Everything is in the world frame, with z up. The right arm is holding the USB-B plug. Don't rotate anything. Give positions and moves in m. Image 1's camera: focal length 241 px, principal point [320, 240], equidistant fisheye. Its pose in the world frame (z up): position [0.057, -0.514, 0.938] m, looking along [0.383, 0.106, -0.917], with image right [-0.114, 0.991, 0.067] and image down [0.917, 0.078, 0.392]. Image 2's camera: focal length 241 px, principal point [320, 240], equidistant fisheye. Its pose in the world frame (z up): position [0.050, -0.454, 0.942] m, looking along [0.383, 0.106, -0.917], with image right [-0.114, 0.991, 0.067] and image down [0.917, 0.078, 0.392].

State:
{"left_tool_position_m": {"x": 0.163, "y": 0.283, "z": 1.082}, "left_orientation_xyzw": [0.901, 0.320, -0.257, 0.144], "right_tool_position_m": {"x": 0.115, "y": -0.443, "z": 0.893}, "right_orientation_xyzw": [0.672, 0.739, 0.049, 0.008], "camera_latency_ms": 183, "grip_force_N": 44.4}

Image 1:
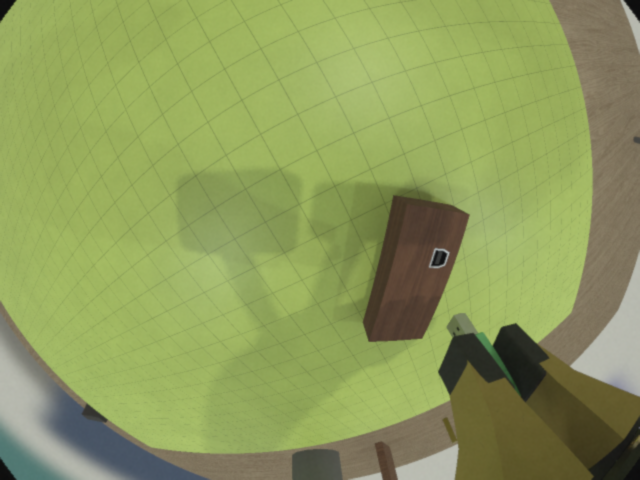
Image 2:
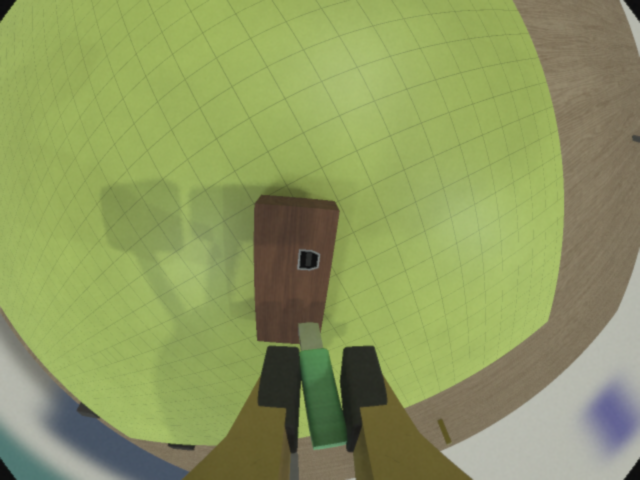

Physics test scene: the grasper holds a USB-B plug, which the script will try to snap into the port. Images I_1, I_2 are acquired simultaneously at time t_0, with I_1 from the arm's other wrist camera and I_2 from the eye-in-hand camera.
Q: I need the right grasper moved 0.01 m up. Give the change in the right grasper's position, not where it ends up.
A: {"x": 0.000, "y": 0.000, "z": 0.010}

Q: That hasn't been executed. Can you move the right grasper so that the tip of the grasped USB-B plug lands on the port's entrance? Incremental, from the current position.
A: {"x": -0.015, "y": 0.000, "z": -0.026}

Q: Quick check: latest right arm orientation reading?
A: [0.672, 0.739, 0.049, 0.008]
